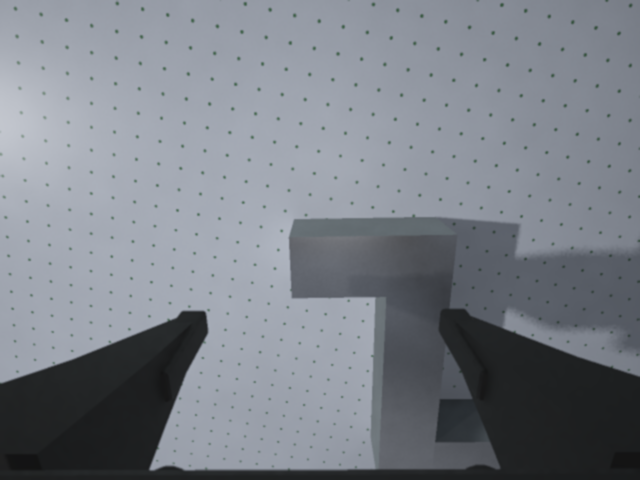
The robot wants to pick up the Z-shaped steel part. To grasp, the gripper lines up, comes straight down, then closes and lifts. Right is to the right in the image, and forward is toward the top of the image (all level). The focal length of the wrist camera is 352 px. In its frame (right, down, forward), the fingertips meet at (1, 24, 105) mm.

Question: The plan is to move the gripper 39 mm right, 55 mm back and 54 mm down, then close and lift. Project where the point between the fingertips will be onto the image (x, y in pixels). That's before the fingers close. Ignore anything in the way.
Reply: (402, 360)

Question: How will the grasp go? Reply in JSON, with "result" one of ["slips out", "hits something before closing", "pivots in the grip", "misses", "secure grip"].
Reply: {"result": "secure grip"}

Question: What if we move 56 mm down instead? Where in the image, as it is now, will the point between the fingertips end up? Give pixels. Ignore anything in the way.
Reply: (322, 255)

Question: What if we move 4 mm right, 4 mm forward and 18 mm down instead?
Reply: (333, 282)

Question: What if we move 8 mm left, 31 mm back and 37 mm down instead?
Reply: (303, 339)

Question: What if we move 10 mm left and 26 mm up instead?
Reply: (277, 381)
